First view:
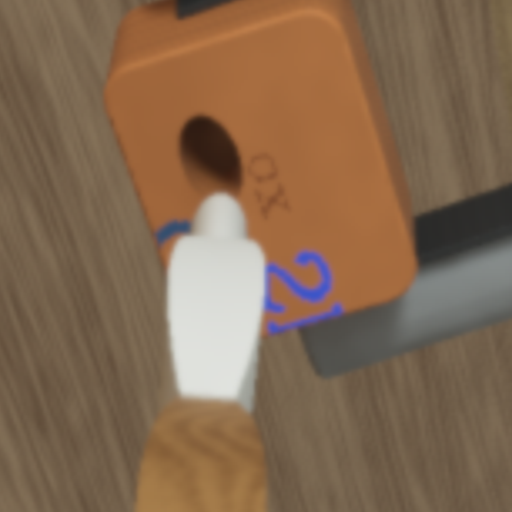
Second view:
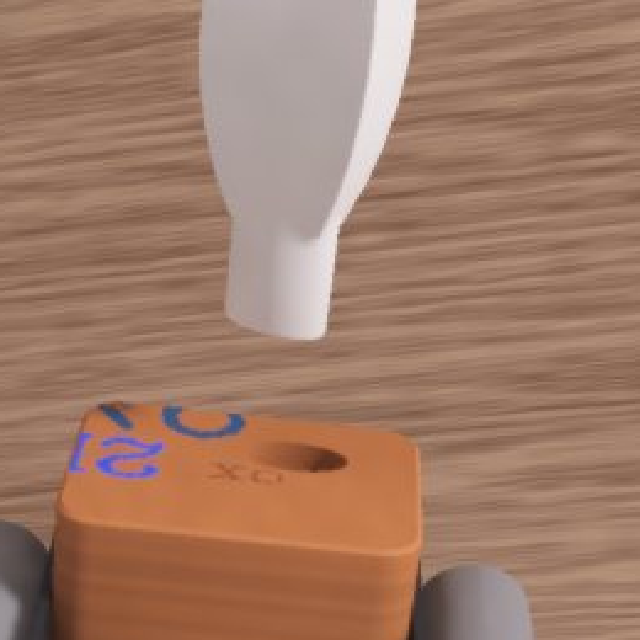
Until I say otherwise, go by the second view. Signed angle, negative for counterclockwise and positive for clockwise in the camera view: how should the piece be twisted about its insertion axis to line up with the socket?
-23°

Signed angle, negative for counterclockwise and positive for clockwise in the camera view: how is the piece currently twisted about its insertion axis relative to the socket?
23°

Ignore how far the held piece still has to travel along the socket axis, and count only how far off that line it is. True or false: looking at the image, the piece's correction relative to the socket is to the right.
True

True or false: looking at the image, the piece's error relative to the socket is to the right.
False
